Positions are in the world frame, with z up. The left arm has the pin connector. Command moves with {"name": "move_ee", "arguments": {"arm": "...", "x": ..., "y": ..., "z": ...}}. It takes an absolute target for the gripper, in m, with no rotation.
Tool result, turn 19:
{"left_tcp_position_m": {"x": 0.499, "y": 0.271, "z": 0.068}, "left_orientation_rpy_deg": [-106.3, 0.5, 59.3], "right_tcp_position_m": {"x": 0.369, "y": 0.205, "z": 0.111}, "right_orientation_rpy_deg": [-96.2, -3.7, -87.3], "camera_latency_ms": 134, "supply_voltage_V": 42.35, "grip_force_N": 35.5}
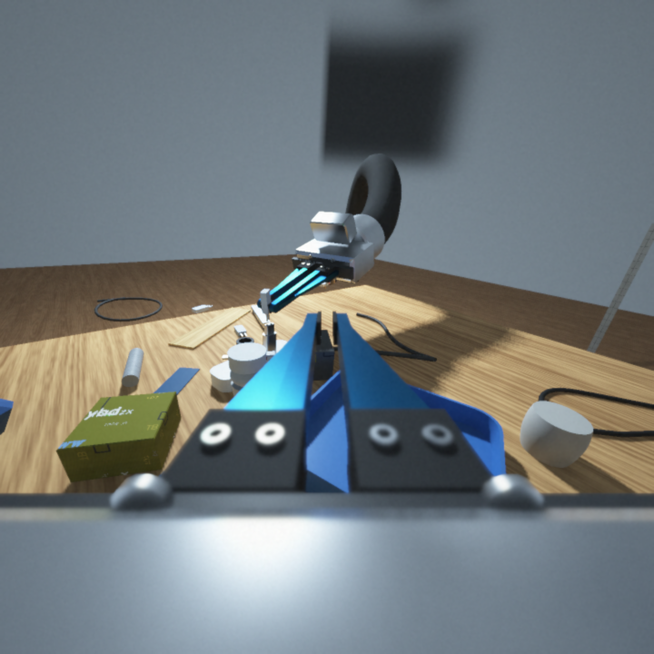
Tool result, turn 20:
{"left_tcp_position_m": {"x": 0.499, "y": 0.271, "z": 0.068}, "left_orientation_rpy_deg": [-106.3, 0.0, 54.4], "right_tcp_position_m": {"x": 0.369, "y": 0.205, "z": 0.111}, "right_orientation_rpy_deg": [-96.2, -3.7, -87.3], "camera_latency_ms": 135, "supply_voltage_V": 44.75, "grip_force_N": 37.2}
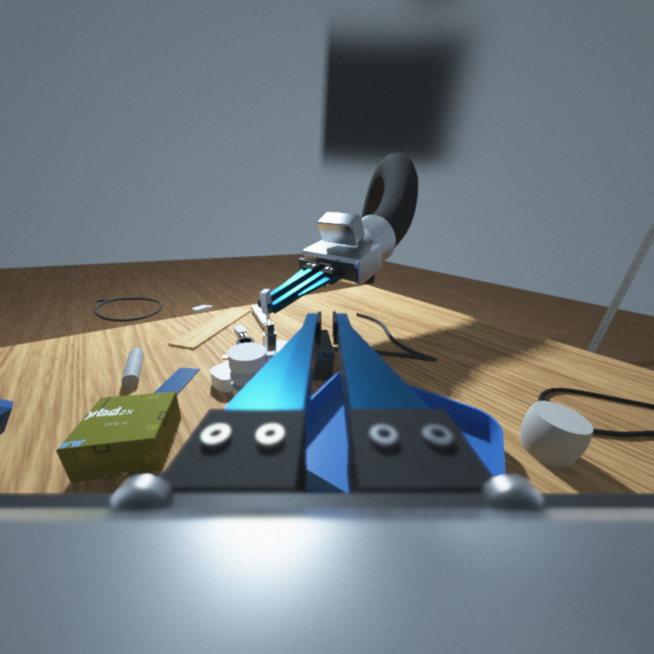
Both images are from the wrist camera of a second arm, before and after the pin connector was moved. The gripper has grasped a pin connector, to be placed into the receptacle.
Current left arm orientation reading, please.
[-106.3, 0.0, 54.4]
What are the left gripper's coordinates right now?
{"x": 0.499, "y": 0.271, "z": 0.068}
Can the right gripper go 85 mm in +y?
{"name": "move_ee", "arguments": {"arm": "right", "x": 0.369, "y": 0.290, "z": 0.111}}
